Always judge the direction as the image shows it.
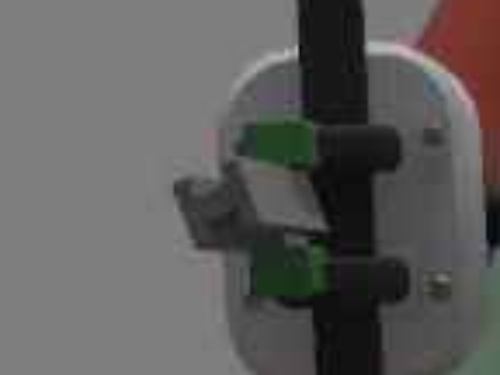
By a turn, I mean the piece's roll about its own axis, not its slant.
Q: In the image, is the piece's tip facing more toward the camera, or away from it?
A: Toward
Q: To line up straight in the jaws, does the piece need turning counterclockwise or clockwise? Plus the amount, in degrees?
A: Clockwise, 18°
